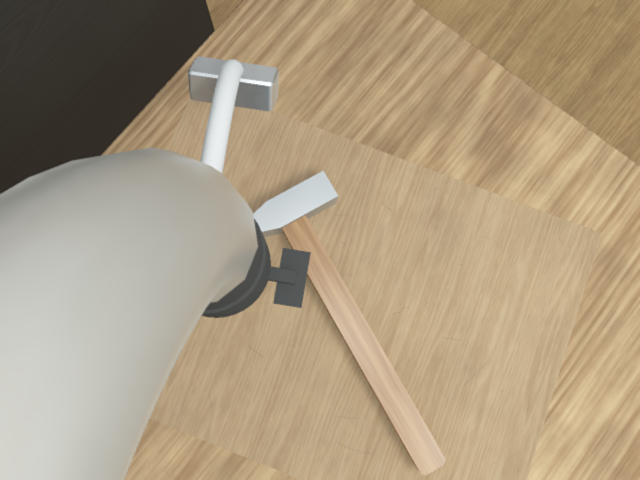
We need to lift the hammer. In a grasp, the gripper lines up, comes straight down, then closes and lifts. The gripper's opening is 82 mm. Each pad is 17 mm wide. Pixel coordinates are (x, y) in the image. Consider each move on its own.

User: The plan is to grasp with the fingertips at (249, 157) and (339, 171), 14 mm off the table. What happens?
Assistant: A finger catches its edge, and pushes it aside.

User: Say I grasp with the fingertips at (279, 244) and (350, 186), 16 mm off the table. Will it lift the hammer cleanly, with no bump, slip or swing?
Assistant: Yes.

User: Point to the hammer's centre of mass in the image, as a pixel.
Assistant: (299, 226)

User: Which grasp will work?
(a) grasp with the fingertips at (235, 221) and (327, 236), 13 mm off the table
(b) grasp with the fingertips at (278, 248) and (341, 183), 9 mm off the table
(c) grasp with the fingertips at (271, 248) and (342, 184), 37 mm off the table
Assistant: (b)

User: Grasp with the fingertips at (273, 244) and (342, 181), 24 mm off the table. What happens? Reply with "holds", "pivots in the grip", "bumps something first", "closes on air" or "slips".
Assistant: slips

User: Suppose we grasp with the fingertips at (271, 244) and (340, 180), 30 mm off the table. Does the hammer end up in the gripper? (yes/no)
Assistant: no

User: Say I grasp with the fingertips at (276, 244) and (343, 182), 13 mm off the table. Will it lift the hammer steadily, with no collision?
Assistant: Yes.

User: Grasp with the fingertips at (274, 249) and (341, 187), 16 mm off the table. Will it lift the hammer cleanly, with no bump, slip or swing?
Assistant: Yes.

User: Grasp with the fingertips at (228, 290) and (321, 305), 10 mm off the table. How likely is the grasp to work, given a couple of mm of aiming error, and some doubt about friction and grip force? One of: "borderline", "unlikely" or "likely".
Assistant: unlikely

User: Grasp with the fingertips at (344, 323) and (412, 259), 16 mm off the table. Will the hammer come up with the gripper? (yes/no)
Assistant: no

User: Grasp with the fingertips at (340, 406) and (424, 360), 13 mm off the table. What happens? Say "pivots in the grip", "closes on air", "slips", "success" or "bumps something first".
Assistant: pivots in the grip

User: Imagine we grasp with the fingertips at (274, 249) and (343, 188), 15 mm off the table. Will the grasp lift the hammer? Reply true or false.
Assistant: true
